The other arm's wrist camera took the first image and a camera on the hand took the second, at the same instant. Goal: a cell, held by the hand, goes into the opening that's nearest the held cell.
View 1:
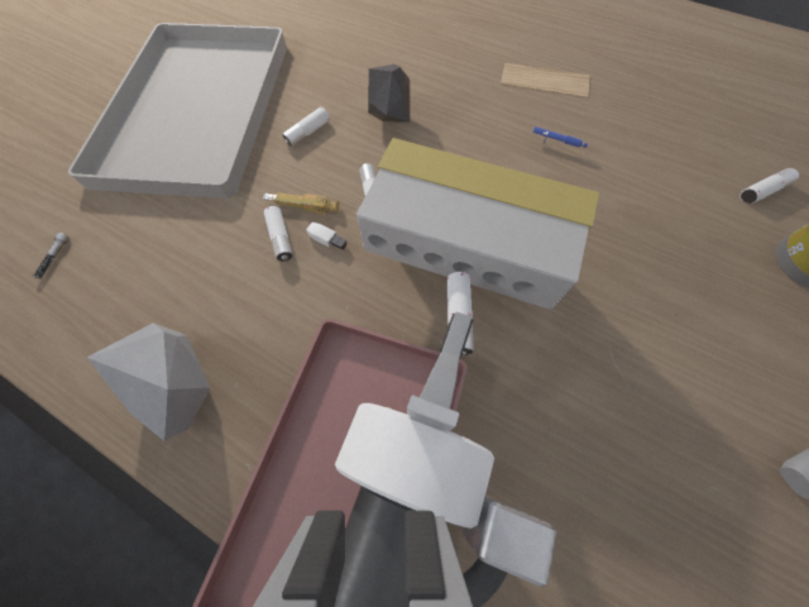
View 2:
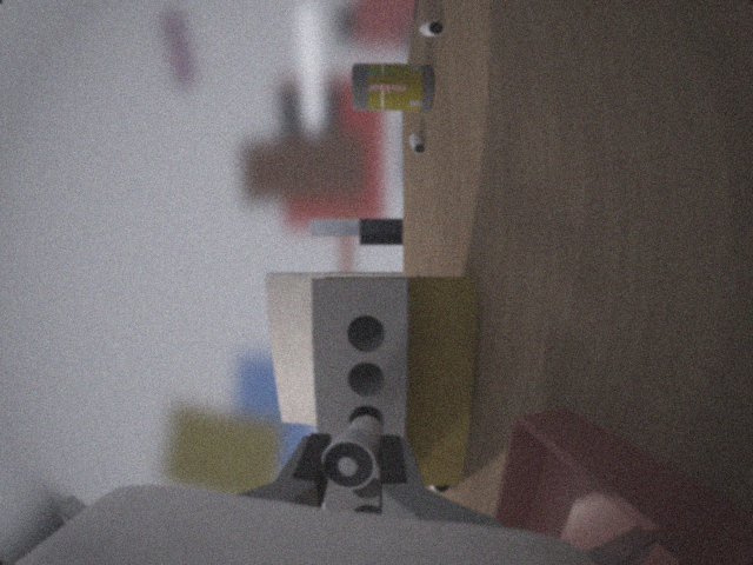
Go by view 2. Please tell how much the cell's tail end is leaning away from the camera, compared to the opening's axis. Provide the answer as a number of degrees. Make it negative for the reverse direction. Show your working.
Tip at x=366, y=431
50 mm back along its center line: x=348, y=465
If it were straight, that would be at x=360, y=514
The difference has a component of 41.5 px closer to the camera
At about 2.64 px/mm, that's 41.5 / 2.64 = 15.7 mm
Its tail end leans asin(15.7 / 50) = 18° that way, so its tip points farther from the camera
=> -18
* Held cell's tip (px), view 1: x=458, y=277
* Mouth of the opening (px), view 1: x=464, y=269
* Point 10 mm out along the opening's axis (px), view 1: x=459, y=282
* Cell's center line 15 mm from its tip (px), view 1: x=459, y=298
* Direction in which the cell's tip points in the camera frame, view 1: [0.03, -0.89, 0.45]
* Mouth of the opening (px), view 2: x=366, y=421
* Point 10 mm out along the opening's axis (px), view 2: x=365, y=431
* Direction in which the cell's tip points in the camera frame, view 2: [0.06, 0.32, 0.95]
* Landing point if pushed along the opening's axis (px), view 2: x=366, y=424
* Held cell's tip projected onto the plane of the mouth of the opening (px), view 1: x=461, y=268

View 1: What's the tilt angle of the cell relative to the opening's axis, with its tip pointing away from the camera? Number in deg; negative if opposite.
4

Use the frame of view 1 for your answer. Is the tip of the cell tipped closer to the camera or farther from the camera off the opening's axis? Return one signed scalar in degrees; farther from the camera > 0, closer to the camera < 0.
4
